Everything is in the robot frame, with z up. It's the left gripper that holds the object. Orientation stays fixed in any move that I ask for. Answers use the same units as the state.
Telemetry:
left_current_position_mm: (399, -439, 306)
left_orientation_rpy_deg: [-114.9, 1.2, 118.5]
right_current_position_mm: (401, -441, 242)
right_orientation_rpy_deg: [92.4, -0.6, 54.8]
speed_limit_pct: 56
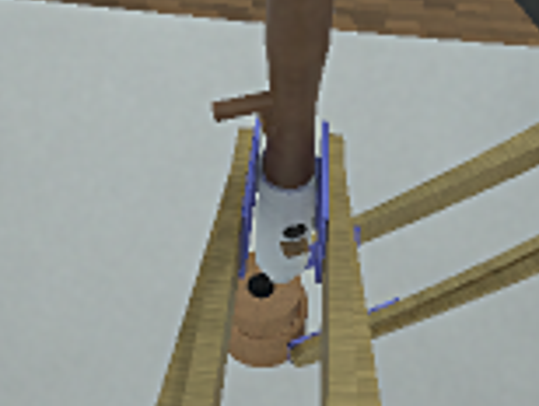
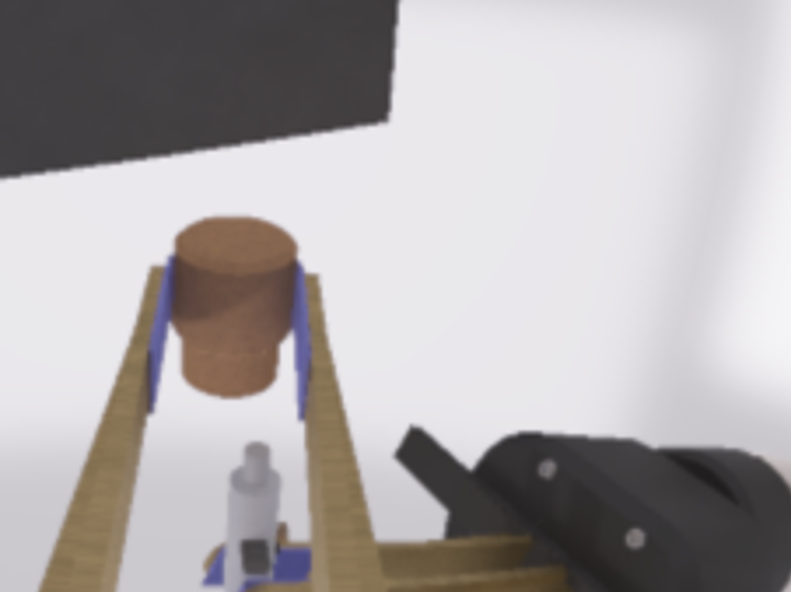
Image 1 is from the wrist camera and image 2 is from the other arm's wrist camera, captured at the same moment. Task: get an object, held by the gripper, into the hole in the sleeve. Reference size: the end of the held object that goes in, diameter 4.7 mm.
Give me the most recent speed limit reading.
56%

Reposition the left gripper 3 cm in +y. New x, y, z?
(399, -409, 306)
